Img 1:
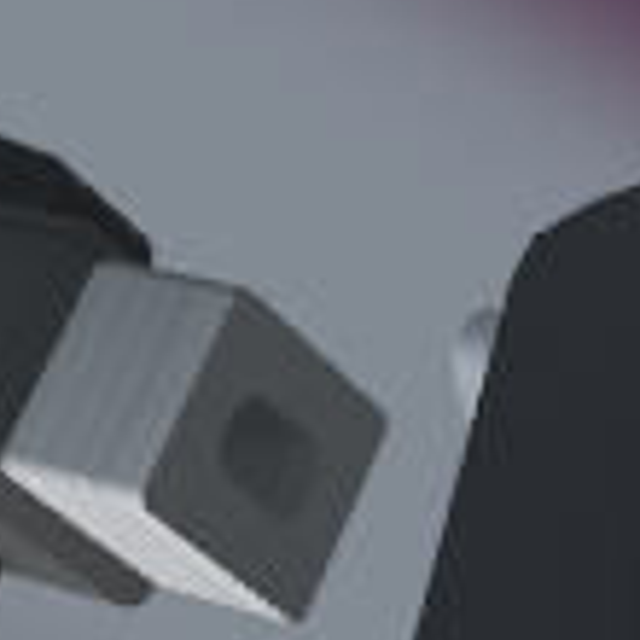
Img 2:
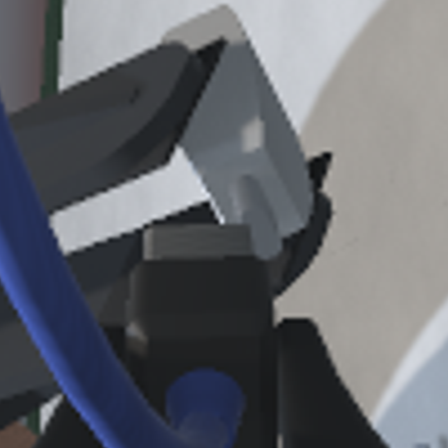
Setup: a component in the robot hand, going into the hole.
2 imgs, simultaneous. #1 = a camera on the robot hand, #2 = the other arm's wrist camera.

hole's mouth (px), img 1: (271, 458)
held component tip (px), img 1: (480, 375)
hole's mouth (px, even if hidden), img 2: (200, 286)
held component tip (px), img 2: (260, 233)
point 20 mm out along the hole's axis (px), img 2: (198, 210)
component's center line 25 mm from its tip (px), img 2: (237, 139)
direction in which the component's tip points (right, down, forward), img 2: [0.07, 0.34, -0.94]
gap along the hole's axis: 8 mm
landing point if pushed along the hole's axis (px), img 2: (264, 265)
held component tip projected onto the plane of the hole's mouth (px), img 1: (354, 348)
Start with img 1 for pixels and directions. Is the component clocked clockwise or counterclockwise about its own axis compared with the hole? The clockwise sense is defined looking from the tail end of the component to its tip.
clockwise
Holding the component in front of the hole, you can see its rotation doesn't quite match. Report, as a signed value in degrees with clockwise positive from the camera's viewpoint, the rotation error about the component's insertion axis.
+23 degrees
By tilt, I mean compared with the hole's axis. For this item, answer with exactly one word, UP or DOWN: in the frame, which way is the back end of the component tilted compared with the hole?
DOWN
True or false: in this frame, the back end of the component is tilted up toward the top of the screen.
False
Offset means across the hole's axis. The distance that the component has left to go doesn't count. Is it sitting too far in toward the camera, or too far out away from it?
Too far out away from it
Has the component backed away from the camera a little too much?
Yes
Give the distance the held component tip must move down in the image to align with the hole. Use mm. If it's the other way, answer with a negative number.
+6
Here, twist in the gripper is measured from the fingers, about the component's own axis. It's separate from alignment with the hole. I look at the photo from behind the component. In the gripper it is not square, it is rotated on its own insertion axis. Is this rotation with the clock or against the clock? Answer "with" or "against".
against
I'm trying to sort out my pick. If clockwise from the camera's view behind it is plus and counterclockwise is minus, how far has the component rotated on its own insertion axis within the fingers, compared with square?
-15°
